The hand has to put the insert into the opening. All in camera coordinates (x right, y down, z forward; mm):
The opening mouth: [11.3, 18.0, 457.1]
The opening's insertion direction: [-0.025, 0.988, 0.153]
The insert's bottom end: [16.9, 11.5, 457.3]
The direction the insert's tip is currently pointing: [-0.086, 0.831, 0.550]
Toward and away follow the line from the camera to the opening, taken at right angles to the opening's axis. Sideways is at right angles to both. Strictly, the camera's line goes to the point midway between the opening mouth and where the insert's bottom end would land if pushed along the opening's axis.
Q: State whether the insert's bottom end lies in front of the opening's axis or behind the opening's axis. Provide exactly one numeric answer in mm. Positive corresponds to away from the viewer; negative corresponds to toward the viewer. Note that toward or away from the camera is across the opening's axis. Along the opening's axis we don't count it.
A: 1.5
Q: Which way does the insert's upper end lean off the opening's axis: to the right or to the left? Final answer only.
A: Right
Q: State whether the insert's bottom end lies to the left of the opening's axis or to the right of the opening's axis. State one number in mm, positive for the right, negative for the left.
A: 5.4
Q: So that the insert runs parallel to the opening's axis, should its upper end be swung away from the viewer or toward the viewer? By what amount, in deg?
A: 25° away
